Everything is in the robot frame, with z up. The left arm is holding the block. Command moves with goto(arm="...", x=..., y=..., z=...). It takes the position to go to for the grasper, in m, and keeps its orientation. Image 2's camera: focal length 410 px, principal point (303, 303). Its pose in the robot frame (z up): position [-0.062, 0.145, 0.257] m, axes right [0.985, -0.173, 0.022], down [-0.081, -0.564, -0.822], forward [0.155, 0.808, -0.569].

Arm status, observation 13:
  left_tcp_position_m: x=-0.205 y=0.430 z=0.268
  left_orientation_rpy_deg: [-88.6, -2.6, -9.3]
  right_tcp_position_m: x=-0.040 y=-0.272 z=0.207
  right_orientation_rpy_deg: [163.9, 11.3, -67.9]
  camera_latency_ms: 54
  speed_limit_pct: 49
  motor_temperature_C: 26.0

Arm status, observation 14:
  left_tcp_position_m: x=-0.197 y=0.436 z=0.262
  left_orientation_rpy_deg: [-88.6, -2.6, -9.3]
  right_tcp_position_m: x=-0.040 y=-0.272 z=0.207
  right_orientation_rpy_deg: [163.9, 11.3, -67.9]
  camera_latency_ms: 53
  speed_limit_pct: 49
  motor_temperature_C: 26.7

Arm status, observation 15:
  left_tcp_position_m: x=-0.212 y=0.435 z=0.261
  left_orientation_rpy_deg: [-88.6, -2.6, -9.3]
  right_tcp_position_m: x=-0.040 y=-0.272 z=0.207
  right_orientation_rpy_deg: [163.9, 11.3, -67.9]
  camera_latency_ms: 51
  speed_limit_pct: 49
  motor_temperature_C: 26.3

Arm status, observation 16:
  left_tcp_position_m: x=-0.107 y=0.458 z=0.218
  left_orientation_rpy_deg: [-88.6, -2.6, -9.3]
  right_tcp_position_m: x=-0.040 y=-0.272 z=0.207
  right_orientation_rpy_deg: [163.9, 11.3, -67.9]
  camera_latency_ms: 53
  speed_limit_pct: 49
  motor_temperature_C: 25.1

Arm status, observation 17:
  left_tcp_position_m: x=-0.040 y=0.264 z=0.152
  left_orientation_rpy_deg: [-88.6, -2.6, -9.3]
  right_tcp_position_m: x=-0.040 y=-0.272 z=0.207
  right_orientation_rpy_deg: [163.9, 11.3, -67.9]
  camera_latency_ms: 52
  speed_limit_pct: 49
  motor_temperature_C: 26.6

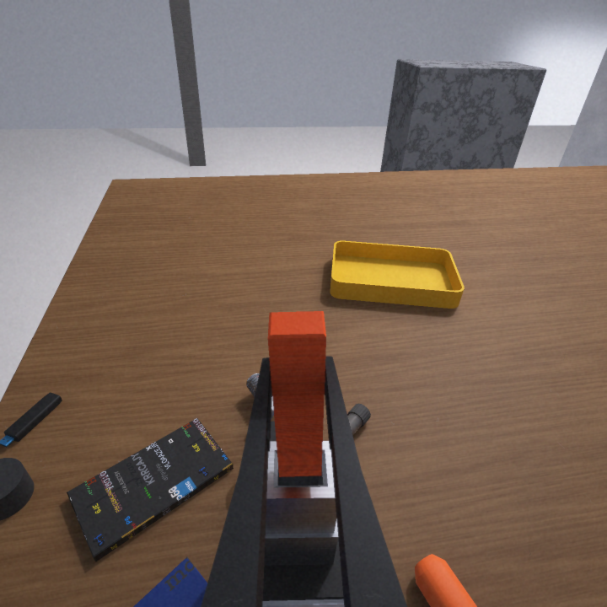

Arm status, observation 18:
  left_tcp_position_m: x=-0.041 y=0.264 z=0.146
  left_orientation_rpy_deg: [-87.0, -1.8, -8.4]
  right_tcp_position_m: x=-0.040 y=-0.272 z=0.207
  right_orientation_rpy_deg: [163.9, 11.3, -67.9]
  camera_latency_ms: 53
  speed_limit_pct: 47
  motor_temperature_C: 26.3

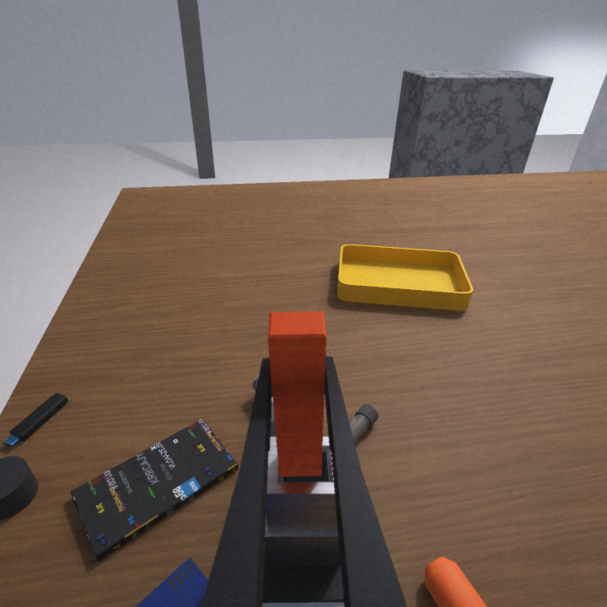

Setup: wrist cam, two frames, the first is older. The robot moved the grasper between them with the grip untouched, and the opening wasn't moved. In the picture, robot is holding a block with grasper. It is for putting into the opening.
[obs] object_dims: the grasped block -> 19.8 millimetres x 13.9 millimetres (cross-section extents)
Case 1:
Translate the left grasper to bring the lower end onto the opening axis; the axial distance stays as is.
goto(arm="left", x=-0.039, y=0.264, z=0.146)
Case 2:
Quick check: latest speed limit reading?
47%
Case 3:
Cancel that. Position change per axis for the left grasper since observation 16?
x=0.066 y=-0.194 z=-0.072
